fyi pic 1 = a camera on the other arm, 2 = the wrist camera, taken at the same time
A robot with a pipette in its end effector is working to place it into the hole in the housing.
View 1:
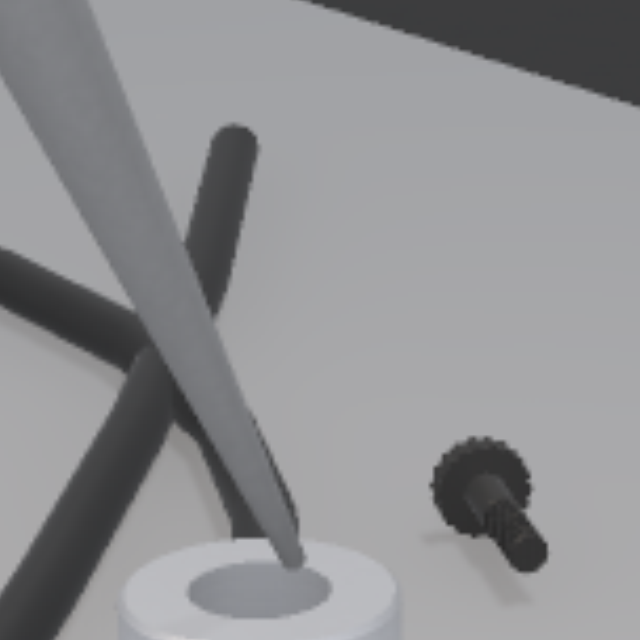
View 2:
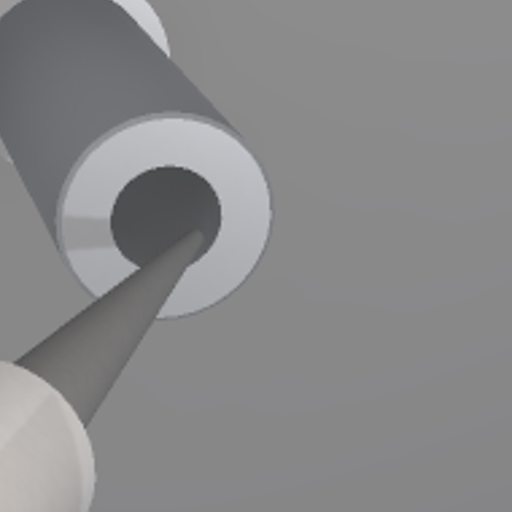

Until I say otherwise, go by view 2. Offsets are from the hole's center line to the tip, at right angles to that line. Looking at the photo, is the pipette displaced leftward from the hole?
No
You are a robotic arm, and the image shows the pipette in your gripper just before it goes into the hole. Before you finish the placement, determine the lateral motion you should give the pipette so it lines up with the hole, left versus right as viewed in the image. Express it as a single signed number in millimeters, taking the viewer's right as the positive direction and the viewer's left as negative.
-2 mm
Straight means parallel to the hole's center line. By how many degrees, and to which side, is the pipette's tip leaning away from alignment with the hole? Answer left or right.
25.6 degrees, right
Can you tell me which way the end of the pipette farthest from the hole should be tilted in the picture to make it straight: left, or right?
Right
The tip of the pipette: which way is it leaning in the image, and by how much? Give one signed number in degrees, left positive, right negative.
-25.6°
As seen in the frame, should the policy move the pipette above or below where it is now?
Above
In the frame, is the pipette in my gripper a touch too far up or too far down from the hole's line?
down
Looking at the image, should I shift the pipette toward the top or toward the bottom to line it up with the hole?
Shift it toward the top of the image.
